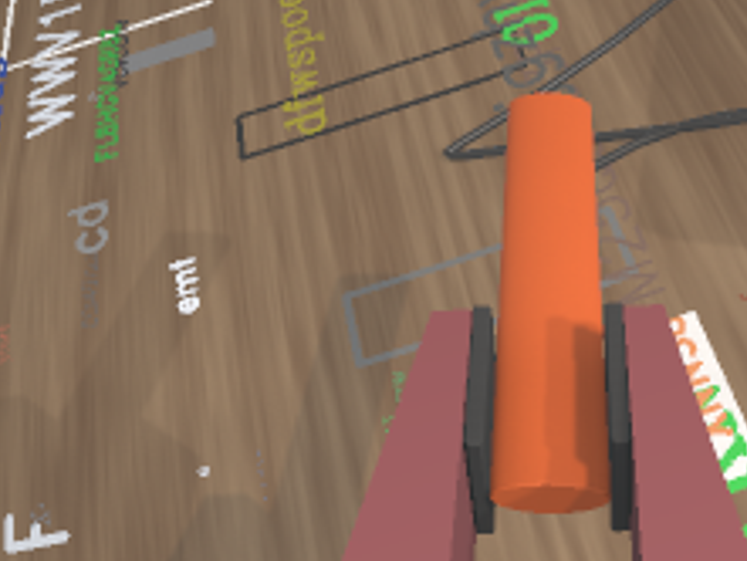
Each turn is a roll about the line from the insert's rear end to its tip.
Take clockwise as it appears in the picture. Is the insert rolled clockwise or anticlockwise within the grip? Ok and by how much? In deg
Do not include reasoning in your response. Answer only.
clockwise, 4°
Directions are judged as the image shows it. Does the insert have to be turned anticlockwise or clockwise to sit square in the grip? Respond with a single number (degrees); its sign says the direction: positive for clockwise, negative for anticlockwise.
-4
